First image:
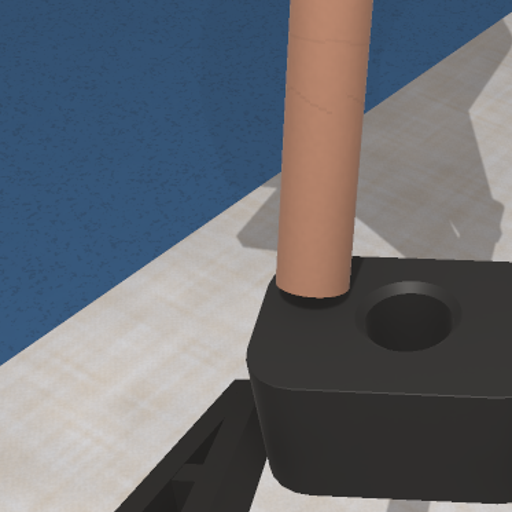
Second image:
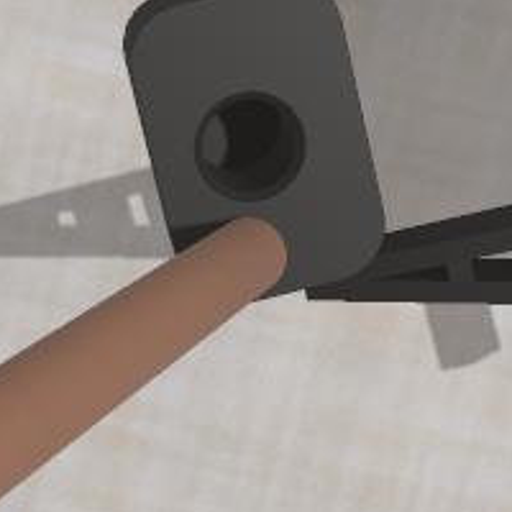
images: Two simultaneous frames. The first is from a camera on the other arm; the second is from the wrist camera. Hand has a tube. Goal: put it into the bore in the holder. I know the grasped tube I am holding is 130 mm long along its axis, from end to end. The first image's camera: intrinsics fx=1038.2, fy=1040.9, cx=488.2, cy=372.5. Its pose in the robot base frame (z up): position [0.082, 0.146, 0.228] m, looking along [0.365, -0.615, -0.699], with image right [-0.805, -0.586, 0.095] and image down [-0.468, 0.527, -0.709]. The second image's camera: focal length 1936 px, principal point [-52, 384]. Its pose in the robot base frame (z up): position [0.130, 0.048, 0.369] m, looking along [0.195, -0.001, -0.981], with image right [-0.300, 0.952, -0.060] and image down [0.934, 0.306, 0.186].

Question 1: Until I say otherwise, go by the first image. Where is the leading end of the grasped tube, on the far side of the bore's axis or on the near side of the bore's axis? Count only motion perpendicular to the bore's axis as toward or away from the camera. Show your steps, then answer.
Leading end at [312, 284], bore at [408, 315]
Gap along the axis ≈ 1.7 mm
Pushed straight in, it lands at [314, 295]
Its miss has a component of 29.6 px to the far side
Scale that way ≈ 5.38 px/mm
Offset = 29.6 / 5.38 = 5.5 mm
Final answer: Far side
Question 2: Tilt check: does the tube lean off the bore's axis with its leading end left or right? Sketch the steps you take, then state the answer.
Leading end at [312, 284]
20 mm back along its center line: [324, 116]
If it were straight, that would be at [290, 137]
The difference has a component of 34.0 px right
At about 9.25 px/mm, that's 34.0 / 9.25 = 3.7 mm
Its back end leans asin(3.7 / 20) = 11° that way, so its leading end points left
Final answer: Left
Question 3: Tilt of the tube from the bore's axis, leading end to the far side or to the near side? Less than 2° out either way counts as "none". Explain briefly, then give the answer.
If it were straight, the tube would be seen about 52° from end-on
It's seen about 69° from end-on
Its back end leans 69 - 52 = 17° to the far side, so its leading end points to the near side
Final answer: Near side
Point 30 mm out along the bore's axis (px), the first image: [392, 83]
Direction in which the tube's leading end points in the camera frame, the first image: [-0.13, 0.90, 0.41]
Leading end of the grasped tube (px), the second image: [249, 255]
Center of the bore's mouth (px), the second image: [249, 147]
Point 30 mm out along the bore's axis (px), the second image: [282, 195]
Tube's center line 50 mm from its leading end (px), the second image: [110, 351]
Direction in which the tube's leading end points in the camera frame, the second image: [0.39, -0.24, 0.89]
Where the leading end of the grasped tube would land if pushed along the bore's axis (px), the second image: [247, 252]
